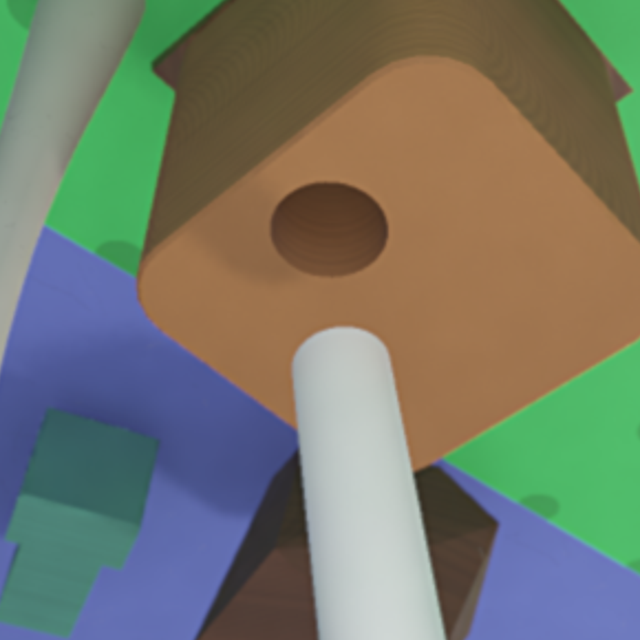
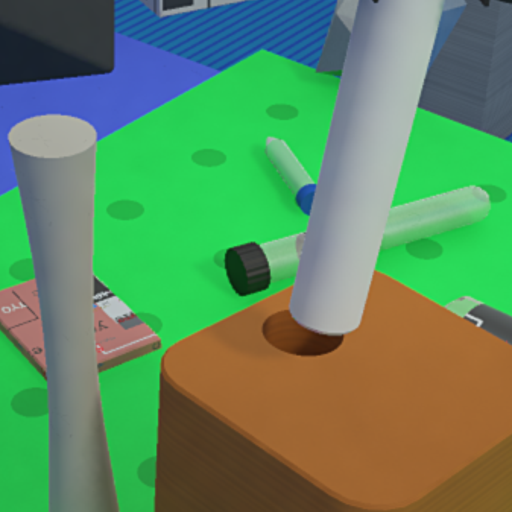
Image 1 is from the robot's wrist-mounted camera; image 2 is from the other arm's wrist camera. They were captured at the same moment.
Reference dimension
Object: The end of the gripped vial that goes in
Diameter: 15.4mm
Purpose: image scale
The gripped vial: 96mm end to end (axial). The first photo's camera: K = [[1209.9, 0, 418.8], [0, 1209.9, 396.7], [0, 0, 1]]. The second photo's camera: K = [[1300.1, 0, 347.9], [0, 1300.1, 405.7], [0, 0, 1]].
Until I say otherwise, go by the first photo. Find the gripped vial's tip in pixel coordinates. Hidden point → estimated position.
[340, 362]

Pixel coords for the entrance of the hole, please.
[329, 231]

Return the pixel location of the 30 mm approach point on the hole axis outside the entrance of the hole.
[325, 359]

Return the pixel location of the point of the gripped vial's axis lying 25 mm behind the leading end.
[356, 472]

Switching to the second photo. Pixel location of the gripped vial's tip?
[323, 317]

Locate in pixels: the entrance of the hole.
[303, 332]

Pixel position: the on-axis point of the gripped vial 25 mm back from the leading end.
[349, 211]

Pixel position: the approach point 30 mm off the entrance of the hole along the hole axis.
[317, 216]

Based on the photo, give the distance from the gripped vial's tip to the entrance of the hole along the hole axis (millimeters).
14.3

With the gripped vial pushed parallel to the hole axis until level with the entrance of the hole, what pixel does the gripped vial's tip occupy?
[316, 371]

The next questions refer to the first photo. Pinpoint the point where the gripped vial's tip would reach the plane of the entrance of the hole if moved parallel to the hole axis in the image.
[341, 304]

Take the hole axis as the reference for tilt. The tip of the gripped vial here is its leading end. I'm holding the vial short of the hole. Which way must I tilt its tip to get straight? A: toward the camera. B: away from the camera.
A

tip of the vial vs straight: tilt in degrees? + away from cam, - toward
+4°

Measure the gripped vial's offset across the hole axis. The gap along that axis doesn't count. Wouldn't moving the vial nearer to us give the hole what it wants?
Yes

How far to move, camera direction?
15.0 mm toward the camera.

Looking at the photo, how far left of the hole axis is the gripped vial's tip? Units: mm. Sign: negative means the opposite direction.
-2.3

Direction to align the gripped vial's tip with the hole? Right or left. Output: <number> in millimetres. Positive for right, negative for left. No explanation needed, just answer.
-2.3

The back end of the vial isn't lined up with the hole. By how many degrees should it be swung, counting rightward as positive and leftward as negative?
-6°

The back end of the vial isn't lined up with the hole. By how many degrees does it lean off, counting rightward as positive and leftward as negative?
+6°

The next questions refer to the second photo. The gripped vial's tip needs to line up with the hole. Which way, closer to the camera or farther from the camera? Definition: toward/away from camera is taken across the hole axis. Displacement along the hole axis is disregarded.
Farther

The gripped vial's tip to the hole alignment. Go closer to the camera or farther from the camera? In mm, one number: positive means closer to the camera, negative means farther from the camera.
-14.6
